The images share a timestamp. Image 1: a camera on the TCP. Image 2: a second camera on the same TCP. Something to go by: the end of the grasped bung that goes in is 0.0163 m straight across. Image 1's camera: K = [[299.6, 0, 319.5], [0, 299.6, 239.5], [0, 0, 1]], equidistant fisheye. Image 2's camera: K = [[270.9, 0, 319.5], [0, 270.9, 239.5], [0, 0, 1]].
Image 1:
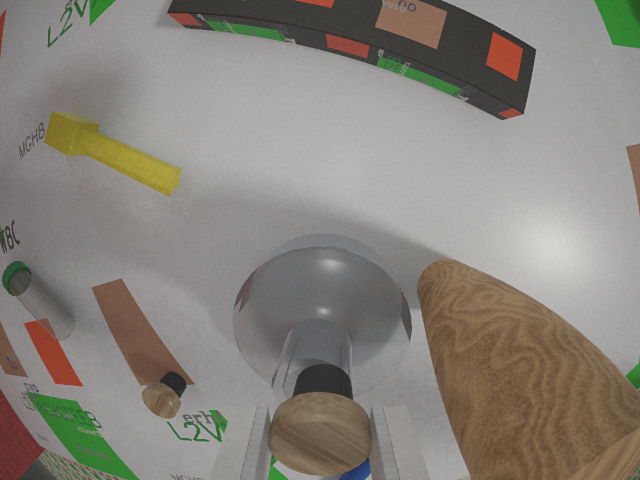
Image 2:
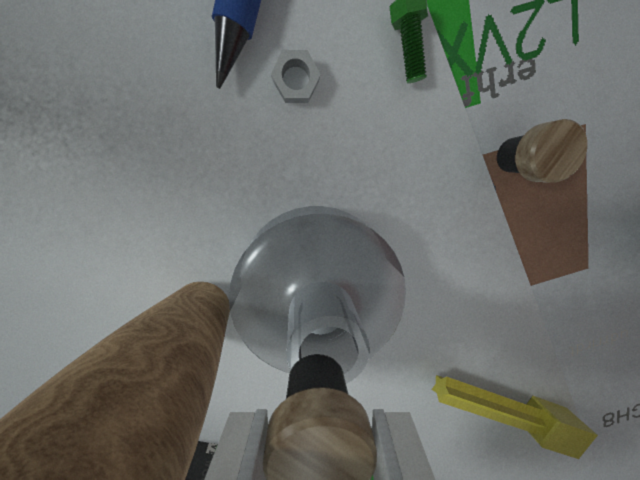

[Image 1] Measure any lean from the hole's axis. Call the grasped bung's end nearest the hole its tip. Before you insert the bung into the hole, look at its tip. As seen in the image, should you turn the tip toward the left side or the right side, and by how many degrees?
The right side, 2 degrees
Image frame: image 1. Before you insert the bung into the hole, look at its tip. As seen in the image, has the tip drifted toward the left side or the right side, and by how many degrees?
The left side, 2 degrees
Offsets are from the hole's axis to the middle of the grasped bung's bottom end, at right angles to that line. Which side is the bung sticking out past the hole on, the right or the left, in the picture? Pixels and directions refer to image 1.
right
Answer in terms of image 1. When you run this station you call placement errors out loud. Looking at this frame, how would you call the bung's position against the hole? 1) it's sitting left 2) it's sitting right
2
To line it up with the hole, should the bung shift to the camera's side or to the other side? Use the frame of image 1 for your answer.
the other side
